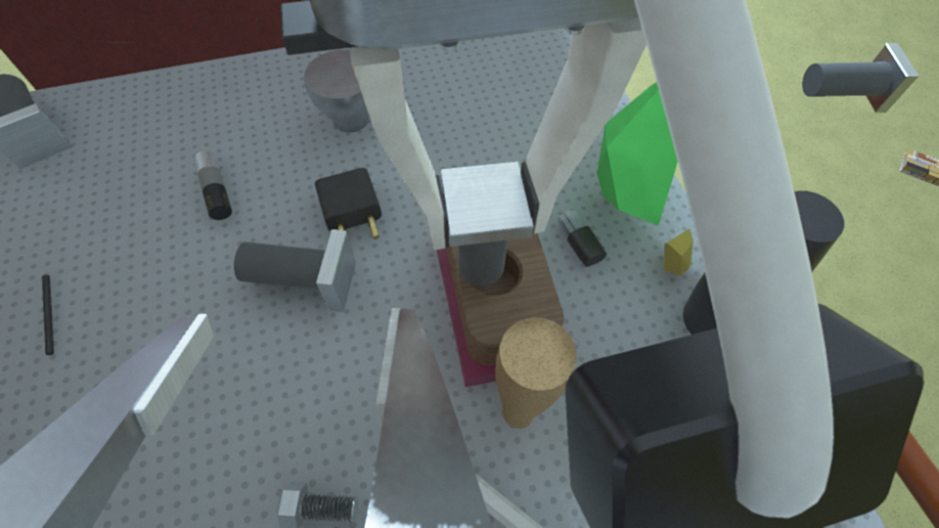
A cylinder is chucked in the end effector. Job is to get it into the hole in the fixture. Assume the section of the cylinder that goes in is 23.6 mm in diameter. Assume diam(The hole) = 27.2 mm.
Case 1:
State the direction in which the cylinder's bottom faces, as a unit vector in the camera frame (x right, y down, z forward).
[-0.01, 0.49, 0.87]
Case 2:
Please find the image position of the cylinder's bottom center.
(481, 265)
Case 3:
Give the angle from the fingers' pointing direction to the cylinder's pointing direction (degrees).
0.9 deg
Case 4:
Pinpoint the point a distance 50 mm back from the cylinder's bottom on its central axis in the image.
(484, 211)
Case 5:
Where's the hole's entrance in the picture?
(494, 270)
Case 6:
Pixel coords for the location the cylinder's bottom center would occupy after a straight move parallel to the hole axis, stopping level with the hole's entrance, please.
(480, 273)
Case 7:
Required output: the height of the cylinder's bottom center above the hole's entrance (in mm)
7.9 mm
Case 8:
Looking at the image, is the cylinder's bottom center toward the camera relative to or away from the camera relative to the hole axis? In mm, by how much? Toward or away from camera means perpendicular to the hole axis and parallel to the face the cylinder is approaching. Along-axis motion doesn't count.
Toward, 2.5 mm
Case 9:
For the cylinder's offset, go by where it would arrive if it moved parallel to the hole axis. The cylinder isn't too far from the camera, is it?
No, it isn't.
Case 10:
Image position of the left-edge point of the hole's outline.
(469, 268)
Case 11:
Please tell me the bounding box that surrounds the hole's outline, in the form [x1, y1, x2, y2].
[469, 248, 519, 293]
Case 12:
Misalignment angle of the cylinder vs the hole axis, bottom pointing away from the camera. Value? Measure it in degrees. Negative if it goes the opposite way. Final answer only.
0.9
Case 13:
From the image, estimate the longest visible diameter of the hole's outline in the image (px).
51 px
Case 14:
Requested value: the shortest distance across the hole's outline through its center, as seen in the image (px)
44 px
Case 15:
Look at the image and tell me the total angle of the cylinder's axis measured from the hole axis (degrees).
0.9 deg
